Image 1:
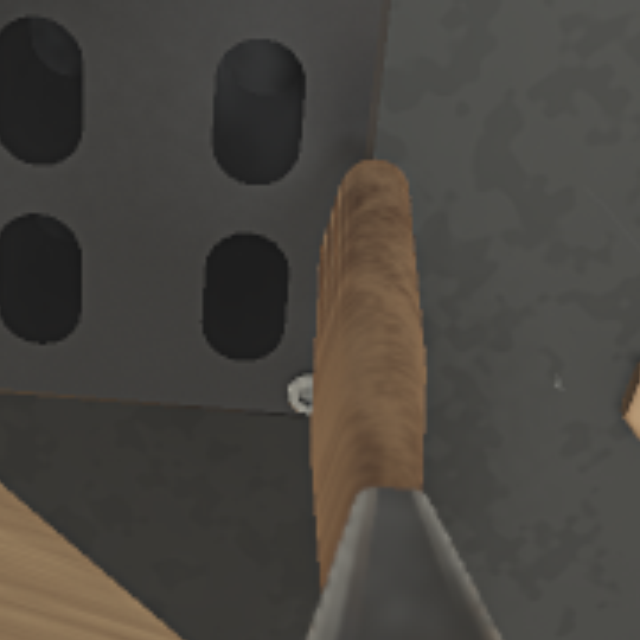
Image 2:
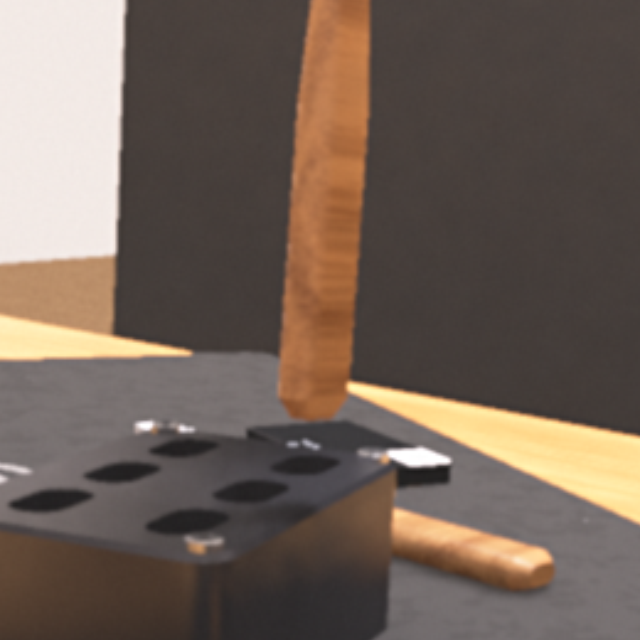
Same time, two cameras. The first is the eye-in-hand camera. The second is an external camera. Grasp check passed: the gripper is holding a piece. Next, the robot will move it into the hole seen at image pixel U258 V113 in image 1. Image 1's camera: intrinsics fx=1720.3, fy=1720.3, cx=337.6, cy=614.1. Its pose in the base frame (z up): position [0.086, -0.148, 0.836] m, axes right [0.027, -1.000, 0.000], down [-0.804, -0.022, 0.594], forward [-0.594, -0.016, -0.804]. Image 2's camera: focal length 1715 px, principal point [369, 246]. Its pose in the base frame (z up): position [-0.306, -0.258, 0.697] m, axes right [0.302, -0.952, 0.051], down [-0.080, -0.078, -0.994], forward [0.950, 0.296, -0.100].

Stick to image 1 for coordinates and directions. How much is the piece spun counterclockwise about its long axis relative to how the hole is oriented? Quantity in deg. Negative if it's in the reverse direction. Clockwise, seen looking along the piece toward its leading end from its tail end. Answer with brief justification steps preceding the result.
Across its leading end, its midline runs from [344, 208] to [383, 220]
Matched to the hole, that would run from [343, 212] to [384, 216]
So it's rolled about 12° clockwise
Answer: -12
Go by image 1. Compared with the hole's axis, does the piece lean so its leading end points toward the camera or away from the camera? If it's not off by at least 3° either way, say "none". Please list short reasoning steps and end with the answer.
Leading end at [363, 214]
50 mm back along its center line: [366, 369]
If it were straight, that would be at [369, 412]
The difference has a component of 42.0 px toward the camera
At about 8.67 px/mm, that's 42.0 / 8.67 = 4.8 mm
Its tail end leans asin(4.8 / 50) = 6° that way, so its leading end points away from the camera
Answer: Away
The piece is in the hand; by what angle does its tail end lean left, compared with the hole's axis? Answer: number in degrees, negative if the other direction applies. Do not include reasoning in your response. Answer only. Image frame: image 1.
1
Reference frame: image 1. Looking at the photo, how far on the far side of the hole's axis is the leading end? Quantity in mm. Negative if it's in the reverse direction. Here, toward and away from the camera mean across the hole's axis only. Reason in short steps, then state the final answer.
Image 1: leading end at [363, 214], hole at [258, 113]
Image 2: leading end at [311, 418], hole at [251, 491]
Let g be the gap along the axis, d the offset away from image 1's camera, and s the offset to the right in image 1
s ≈ 14.0 mm
In image 1 it looks 10.5 mm out along the axis: 0.35 g + 0.93 d - 0.08 s = 10.5
In image 2 it looks 14.2 mm out along the axis: 0.97 g - 0.23 d - 0.09 s = 14.2
Solving: g = 17.4 mm, d = 6.0 mm
Answer: 6.0
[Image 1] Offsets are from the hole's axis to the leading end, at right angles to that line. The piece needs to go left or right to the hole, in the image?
Left
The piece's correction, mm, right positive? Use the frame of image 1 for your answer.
-14.0 mm
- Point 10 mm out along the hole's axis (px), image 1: [255, 142]
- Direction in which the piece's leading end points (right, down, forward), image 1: [0.01, -0.51, 0.86]
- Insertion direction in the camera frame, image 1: [0.00, -0.59, 0.80]
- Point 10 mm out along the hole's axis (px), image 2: [253, 441]
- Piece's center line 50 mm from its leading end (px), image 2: [330, 155]
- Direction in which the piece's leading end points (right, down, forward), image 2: [-0.07, 1.00, 0.00]
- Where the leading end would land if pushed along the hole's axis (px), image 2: [307, 507]
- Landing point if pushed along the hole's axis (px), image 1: [362, 161]
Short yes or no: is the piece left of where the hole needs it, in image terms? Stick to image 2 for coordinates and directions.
No
